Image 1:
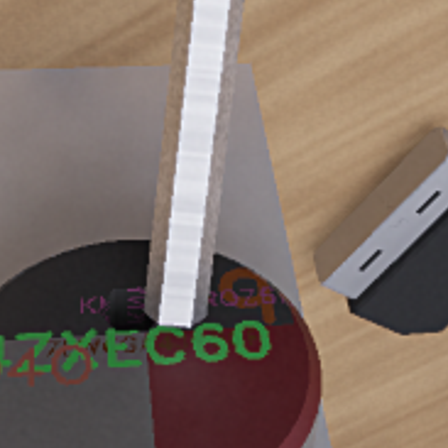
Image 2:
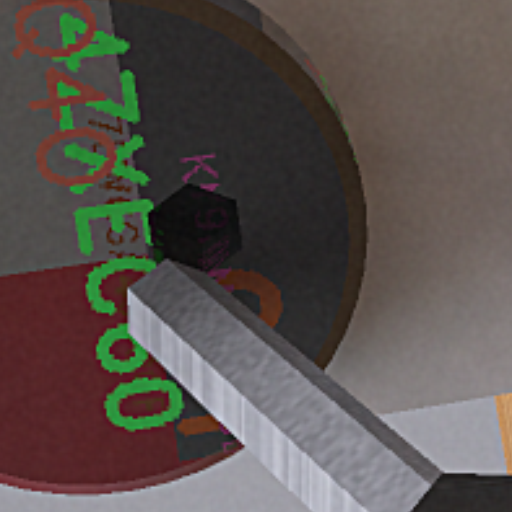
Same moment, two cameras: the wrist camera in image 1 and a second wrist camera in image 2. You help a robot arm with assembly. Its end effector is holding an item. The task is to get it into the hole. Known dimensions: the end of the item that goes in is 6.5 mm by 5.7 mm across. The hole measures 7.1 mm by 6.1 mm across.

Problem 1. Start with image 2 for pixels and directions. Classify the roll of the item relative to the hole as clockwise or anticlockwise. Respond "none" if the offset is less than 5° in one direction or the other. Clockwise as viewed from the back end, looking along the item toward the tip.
clockwise
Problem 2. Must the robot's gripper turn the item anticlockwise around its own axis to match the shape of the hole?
yes
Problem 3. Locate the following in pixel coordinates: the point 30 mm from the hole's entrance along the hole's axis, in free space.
(192, 399)
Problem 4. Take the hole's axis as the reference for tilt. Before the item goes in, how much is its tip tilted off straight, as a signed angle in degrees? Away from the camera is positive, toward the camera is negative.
-3°
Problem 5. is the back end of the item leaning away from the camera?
yes
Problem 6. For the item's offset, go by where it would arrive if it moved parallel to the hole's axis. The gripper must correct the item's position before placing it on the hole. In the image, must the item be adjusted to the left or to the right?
To the right
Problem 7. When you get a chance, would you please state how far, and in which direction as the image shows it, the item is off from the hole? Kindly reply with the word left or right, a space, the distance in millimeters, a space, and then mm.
left 2 mm
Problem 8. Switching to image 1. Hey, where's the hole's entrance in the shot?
(131, 309)
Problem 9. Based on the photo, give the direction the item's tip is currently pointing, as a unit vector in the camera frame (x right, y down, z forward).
[-0.12, 0.96, 0.24]
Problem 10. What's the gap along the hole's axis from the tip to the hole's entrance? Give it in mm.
1 mm
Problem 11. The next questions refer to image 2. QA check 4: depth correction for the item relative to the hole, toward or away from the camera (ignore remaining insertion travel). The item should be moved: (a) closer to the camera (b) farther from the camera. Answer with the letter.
a
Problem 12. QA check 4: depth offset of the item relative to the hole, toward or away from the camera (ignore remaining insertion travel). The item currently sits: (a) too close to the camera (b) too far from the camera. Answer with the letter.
b
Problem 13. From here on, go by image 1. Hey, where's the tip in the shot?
(174, 317)
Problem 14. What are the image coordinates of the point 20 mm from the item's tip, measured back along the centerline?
(195, 134)
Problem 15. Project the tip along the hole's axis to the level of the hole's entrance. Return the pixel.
(174, 325)
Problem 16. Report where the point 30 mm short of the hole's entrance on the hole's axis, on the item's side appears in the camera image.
(132, 84)
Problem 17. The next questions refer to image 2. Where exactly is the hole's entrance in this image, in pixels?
(195, 230)
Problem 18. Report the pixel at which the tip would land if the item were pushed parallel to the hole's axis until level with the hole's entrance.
(165, 294)
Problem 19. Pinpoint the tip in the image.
(165, 300)
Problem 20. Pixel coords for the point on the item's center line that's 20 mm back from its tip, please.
(295, 418)
